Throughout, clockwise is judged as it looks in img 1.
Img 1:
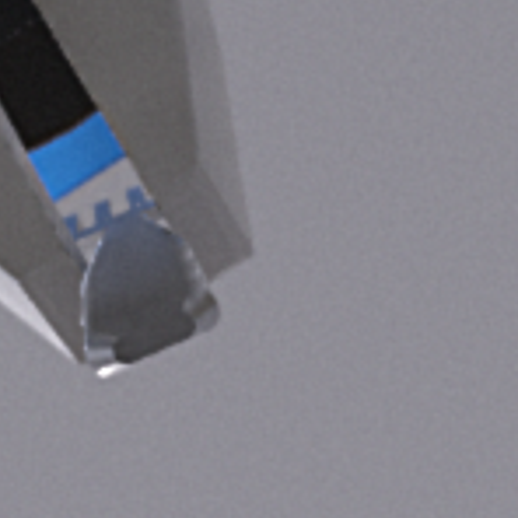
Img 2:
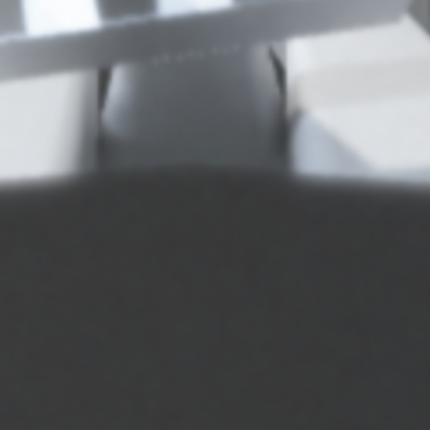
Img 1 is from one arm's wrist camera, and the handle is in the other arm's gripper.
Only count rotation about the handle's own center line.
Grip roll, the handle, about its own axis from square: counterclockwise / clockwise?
Clockwise
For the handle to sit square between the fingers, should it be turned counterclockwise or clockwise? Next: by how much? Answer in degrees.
Counterclockwise, 9°
